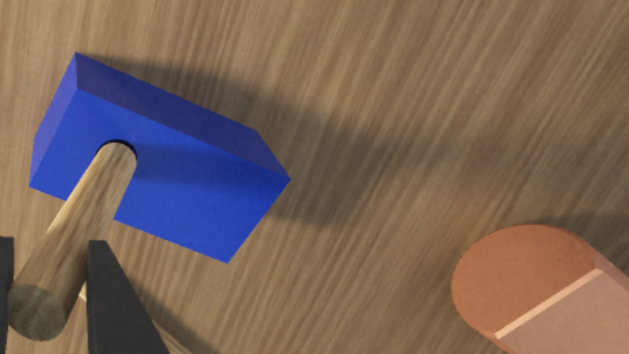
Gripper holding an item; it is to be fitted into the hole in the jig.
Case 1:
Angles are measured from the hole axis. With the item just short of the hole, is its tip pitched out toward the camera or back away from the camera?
Back away from the camera

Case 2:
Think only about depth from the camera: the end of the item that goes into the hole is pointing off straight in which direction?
Away from the camera

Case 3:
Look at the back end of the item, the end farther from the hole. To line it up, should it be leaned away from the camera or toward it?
Away

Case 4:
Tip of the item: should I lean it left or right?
Left.
